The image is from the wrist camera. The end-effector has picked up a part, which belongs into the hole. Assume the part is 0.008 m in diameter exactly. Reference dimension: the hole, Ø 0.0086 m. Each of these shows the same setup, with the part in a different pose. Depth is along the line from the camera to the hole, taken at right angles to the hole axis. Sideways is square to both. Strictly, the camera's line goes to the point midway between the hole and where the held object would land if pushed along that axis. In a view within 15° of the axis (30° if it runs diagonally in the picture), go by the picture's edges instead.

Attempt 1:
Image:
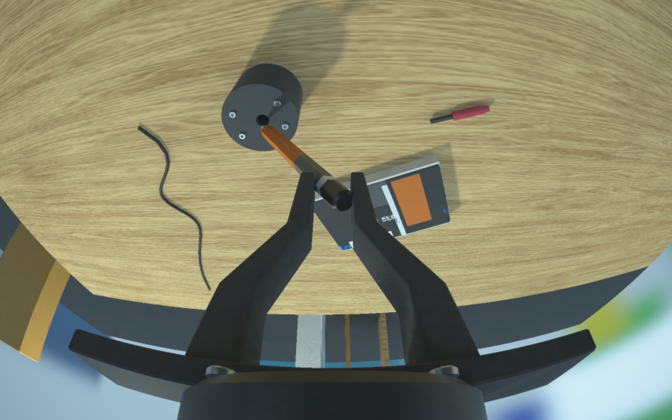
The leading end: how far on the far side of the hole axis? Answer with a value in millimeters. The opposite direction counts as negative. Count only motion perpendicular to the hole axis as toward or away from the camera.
2.8
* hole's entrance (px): [262, 120]

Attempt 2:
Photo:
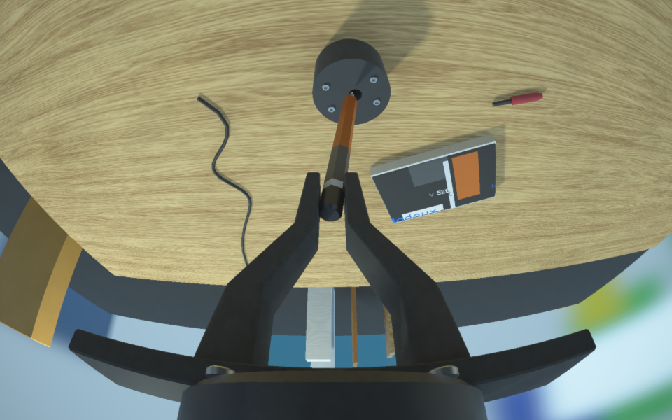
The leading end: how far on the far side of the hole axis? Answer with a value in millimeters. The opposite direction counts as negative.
-3.6
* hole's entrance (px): [355, 95]

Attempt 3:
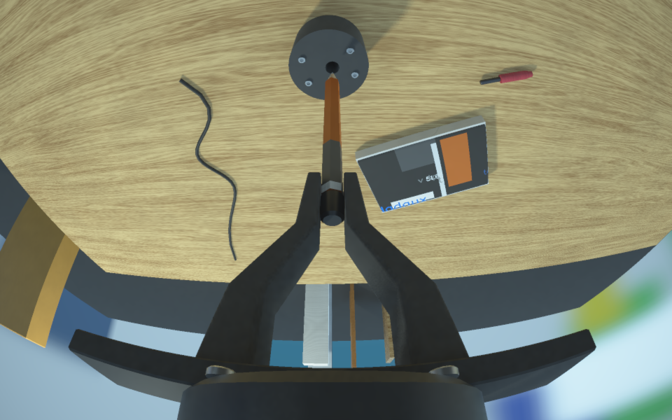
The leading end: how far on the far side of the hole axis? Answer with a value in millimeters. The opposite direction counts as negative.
0.0
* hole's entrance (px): [332, 67]

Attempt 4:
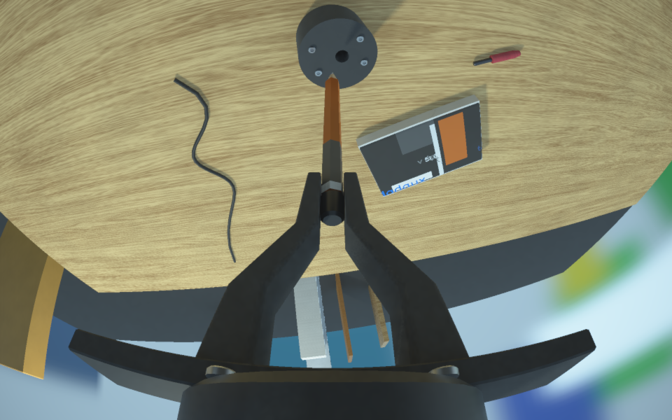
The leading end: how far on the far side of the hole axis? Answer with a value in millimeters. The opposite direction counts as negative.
2.9
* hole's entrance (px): [342, 56]

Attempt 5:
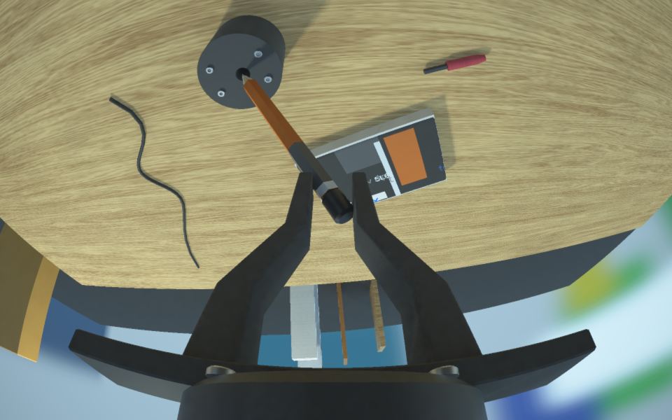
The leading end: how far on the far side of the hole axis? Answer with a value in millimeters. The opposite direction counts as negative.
-0.1
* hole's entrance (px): [242, 74]

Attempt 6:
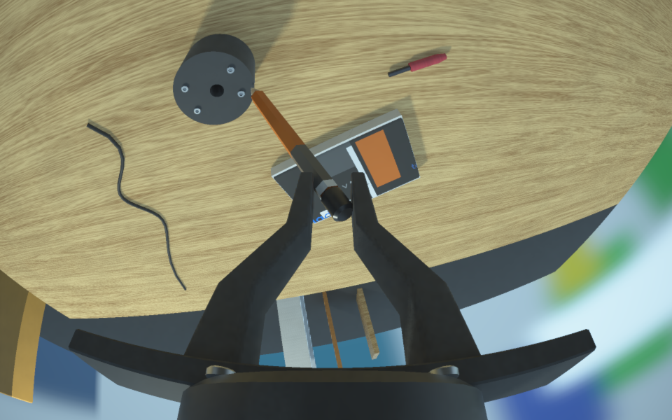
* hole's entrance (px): [216, 90]

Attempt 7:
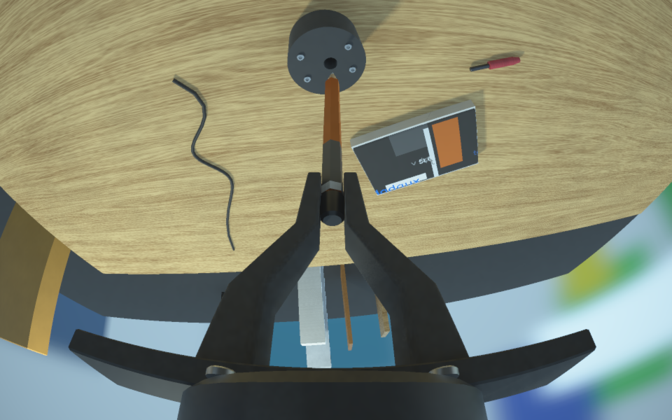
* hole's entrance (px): [330, 63]

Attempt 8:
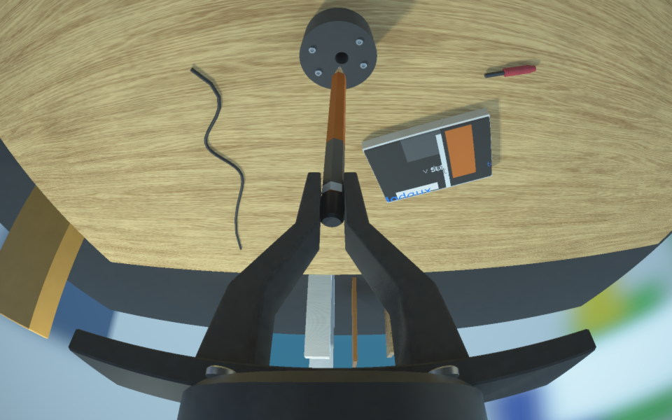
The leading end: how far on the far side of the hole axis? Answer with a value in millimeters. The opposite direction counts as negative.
-1.7
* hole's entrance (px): [341, 58]
